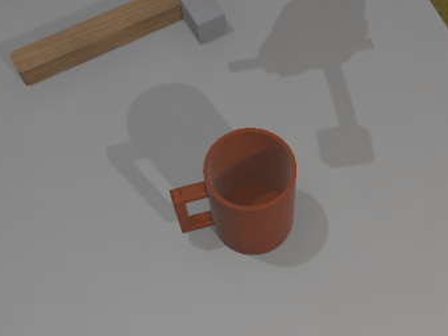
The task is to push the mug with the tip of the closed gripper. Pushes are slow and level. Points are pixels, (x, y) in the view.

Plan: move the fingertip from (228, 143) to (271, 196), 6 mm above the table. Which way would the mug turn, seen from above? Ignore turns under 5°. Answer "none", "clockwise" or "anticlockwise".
clockwise
